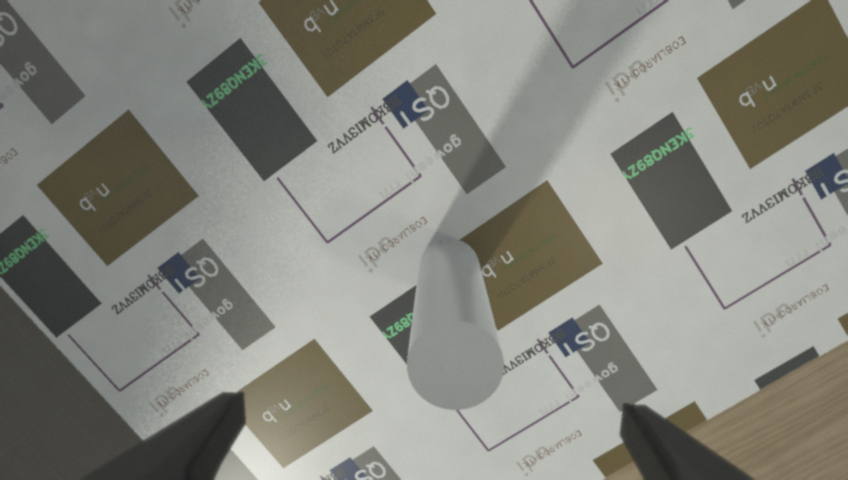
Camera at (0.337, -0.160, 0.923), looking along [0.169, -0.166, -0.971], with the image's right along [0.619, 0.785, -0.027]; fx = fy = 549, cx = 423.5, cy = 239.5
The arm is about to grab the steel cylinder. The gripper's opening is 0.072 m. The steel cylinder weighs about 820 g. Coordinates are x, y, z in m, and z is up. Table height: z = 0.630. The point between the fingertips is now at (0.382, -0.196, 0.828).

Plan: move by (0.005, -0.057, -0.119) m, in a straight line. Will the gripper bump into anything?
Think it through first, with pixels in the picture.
Path of the gripper's tip: (431, 413) to (336, 340)
Height above the table: 0.198 m to 0.079 m
After 0.089 m, a finger hits the steel cylinder at (457, 366).
Answer: Yes.

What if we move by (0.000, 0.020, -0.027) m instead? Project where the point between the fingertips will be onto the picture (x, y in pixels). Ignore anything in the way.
(500, 304)

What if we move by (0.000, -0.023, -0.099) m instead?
(386, 303)

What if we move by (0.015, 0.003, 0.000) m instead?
(491, 461)

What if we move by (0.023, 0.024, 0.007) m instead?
(613, 453)
